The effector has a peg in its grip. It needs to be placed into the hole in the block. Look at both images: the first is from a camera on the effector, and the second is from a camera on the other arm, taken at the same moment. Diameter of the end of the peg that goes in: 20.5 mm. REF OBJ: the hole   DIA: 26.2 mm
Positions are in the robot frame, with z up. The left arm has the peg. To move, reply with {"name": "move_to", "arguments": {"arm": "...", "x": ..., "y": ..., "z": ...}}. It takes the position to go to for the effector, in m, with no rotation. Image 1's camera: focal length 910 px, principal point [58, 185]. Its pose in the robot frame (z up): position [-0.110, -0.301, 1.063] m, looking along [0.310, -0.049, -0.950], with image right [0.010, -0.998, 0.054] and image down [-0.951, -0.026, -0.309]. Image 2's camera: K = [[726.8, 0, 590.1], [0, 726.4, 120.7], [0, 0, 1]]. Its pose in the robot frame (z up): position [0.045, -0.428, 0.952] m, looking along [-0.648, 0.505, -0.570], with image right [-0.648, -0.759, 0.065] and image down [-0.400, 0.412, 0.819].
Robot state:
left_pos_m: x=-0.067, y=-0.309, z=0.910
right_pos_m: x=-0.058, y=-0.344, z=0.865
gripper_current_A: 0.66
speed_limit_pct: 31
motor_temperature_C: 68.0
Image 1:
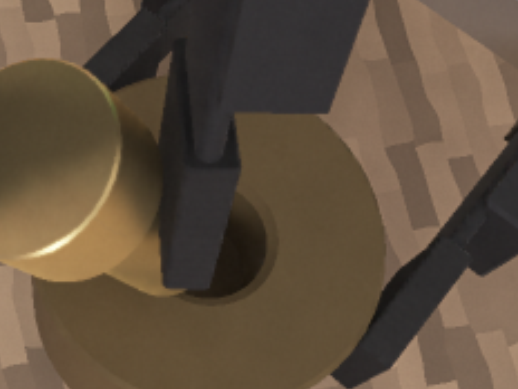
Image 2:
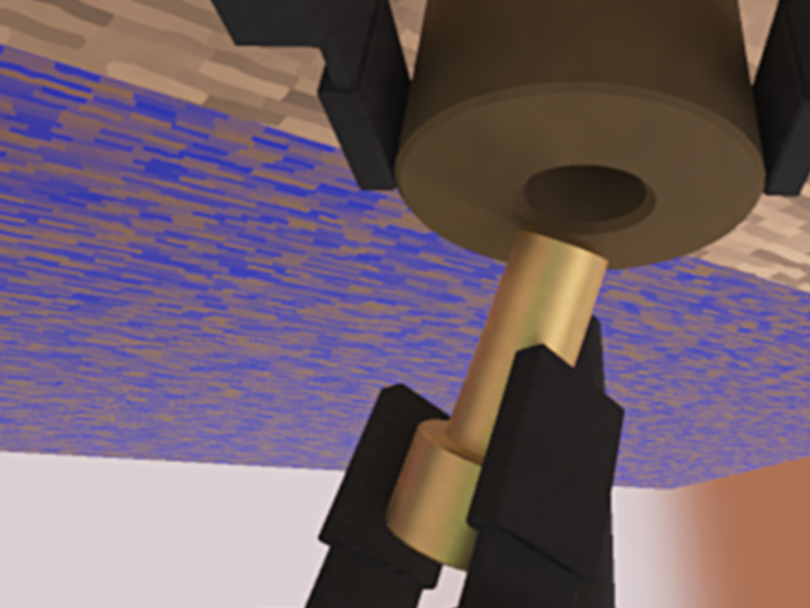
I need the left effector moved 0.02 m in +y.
{"name": "move_to", "arguments": {"arm": "left", "x": -0.067, "y": -0.289, "z": 0.910}}

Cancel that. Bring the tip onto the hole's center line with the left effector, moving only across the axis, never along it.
{"name": "move_to", "arguments": {"arm": "left", "x": -0.063, "y": -0.318, "z": 0.910}}
